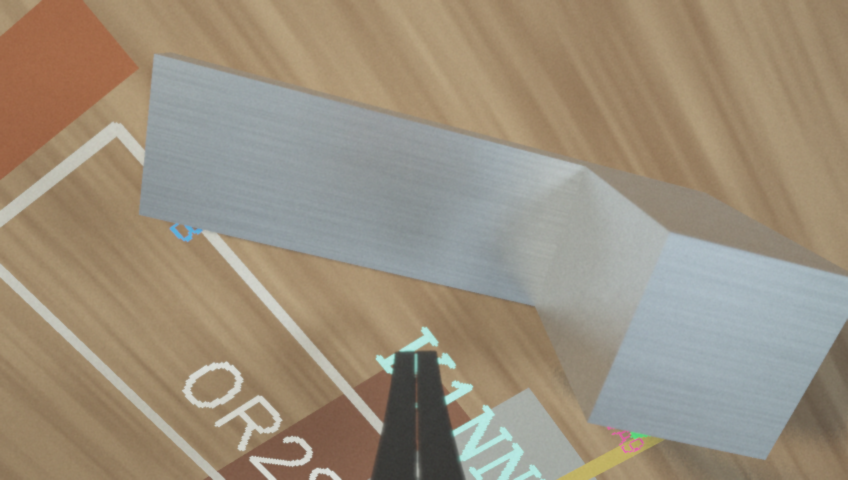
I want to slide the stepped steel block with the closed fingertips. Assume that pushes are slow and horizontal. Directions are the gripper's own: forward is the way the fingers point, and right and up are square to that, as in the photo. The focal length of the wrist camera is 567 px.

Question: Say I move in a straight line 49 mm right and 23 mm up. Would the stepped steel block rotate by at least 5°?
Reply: No

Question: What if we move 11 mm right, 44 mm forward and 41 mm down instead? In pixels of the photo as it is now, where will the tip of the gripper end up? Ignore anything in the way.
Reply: (450, 393)
